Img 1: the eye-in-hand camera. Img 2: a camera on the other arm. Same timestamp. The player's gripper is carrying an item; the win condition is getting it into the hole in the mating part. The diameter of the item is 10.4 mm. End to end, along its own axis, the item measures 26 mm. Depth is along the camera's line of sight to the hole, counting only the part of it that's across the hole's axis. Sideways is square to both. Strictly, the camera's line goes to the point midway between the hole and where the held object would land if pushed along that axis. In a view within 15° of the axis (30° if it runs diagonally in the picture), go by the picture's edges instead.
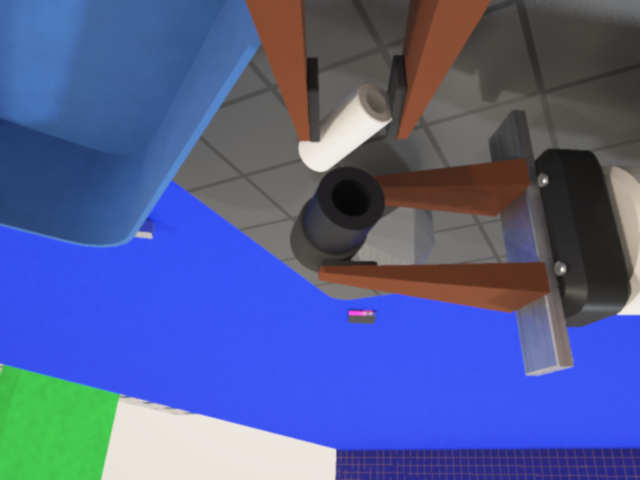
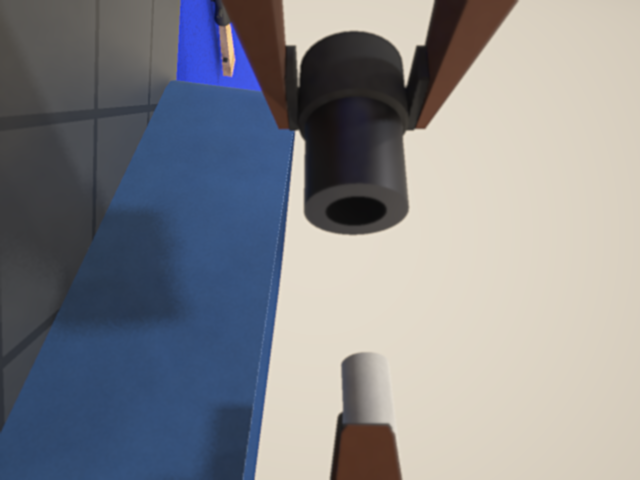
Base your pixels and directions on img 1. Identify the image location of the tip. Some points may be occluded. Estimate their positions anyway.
(316, 153)

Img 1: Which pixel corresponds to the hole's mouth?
(351, 197)

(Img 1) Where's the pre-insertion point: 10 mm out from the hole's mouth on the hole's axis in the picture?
(361, 183)

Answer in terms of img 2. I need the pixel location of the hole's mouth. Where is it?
(356, 211)

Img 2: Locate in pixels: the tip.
(364, 365)

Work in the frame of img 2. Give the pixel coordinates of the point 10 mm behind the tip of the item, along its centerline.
(368, 408)

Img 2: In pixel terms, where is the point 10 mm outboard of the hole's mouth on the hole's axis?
(357, 255)

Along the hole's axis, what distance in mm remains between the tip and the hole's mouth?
27.9 mm

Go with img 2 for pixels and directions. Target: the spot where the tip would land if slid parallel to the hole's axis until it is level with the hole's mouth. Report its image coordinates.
(360, 248)

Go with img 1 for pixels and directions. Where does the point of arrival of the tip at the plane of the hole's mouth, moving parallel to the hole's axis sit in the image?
(295, 199)

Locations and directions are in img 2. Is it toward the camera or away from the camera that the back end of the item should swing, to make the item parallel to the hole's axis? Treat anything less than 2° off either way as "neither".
away

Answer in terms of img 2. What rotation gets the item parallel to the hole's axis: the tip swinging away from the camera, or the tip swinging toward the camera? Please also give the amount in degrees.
toward, 18°

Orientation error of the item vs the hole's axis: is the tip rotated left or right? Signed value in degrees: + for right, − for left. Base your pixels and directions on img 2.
-2

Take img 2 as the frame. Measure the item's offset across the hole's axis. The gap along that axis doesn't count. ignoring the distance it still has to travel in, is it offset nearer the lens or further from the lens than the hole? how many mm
further from the lens, 18.0 mm

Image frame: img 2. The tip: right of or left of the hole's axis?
right

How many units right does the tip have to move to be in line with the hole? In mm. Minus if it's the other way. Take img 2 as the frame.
-0.6
